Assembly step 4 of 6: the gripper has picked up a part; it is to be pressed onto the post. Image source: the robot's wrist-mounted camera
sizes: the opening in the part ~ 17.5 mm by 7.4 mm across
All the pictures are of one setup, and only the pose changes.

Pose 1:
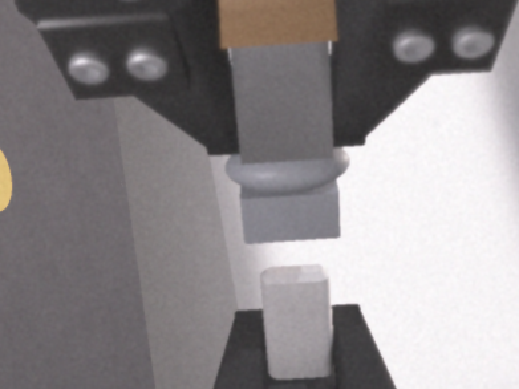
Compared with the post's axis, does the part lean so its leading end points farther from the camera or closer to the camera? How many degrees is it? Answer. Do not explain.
0°

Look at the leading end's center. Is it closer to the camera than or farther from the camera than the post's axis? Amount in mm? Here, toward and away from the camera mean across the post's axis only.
0.0 mm

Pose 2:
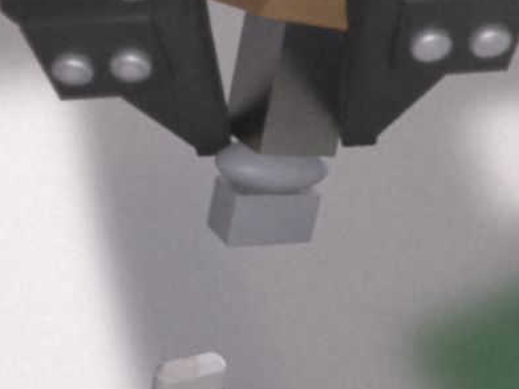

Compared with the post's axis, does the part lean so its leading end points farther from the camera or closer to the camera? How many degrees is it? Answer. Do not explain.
0°

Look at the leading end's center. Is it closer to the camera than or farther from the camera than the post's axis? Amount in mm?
Farther, 9.3 mm

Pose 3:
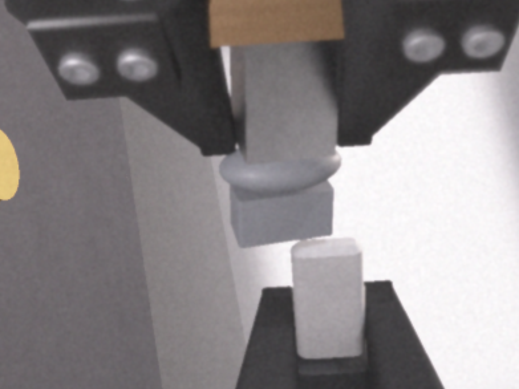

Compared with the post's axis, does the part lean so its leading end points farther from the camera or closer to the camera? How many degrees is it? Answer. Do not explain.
Closer, 1°

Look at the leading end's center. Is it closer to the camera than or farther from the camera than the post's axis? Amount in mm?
Farther, 2.5 mm
